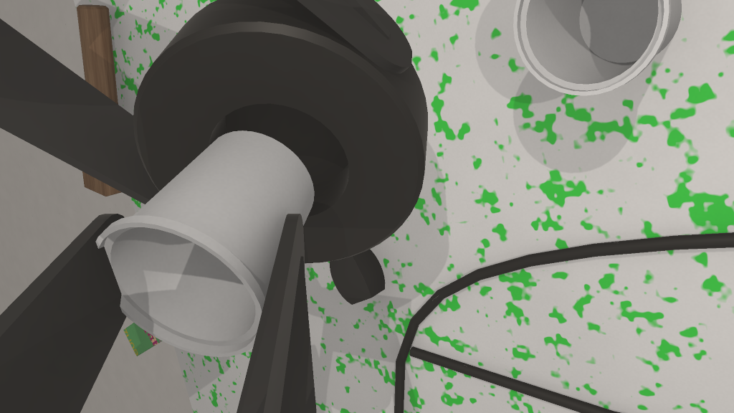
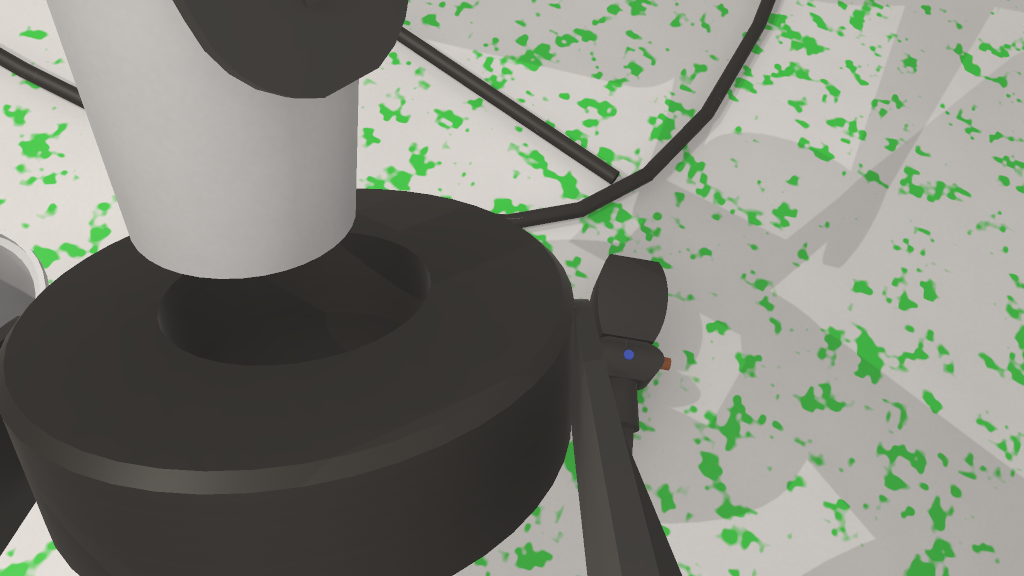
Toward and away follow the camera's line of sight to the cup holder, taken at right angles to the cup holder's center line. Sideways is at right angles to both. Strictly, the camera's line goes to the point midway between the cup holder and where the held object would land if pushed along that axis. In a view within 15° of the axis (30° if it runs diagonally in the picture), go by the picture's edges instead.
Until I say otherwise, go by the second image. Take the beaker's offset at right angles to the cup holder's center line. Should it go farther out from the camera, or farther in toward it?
Farther out from the camera, 3 mm.

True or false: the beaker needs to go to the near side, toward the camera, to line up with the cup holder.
False

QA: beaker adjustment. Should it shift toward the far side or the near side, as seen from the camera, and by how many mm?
Far side, 3 mm

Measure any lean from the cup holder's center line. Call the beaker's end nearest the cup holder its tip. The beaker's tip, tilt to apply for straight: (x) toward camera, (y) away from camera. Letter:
x

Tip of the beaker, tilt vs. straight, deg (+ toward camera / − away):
-9°

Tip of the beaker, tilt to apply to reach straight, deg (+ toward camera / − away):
9°

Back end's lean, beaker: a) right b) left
a

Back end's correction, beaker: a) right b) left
b

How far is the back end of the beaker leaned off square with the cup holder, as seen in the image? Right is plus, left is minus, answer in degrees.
2°

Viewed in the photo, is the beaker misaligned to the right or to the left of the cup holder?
Left
